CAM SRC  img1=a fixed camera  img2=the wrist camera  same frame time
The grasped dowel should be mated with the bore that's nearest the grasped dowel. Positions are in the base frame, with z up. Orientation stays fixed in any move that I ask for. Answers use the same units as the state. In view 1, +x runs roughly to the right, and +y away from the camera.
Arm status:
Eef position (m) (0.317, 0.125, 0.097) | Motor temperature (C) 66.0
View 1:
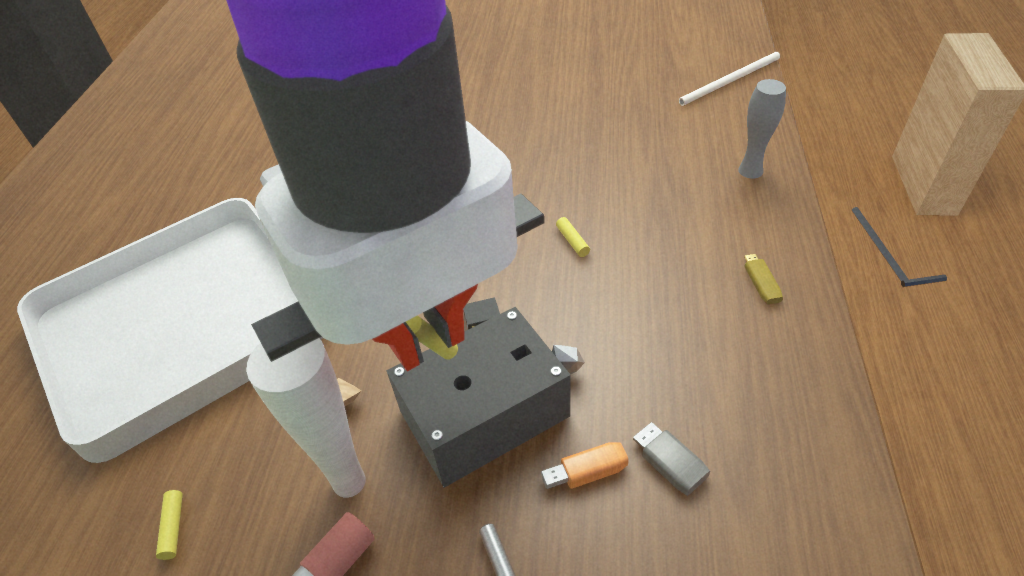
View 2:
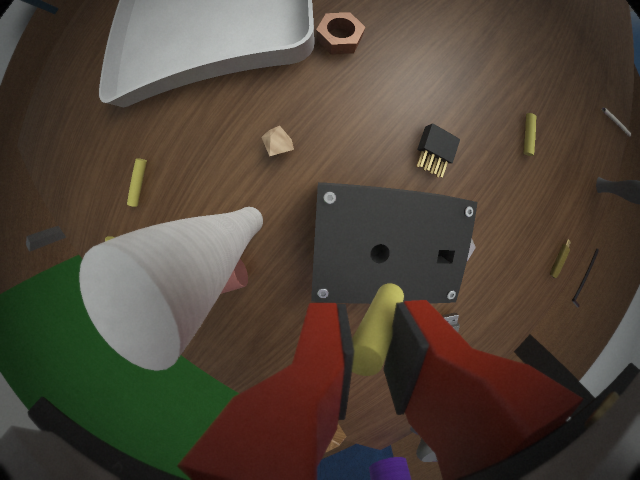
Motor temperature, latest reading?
66.0 C
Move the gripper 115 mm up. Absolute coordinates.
(0.317, 0.125, 0.212)
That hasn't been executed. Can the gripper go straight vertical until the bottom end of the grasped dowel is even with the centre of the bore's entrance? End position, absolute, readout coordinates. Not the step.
(0.317, 0.125, 0.062)
